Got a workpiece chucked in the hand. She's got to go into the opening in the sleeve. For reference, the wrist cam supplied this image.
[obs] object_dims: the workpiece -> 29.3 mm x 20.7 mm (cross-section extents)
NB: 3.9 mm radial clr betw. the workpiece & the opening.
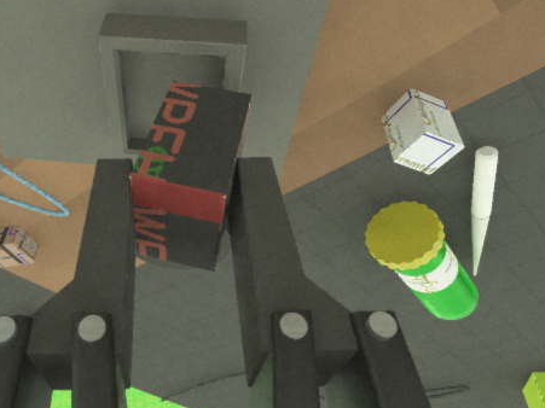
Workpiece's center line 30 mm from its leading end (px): (181,209)
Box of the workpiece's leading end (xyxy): [173, 81, 250, 171]
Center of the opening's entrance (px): (171,111)
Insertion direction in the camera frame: [0.10, -0.76, 0.64]
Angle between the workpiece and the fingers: 17 degrees
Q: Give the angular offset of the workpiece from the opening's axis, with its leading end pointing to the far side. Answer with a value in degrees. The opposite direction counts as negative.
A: 2
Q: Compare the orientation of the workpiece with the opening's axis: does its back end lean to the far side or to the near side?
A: Near side
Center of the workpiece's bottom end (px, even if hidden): (208,129)
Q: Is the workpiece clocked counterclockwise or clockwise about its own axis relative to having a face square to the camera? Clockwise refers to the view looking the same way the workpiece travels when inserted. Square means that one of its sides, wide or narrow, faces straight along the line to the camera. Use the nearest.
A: Counterclockwise
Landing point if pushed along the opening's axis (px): (209,114)
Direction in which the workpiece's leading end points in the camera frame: [0.26, -0.71, 0.65]
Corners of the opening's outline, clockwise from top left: (117,53), (226,60), (215,158), (127,151)
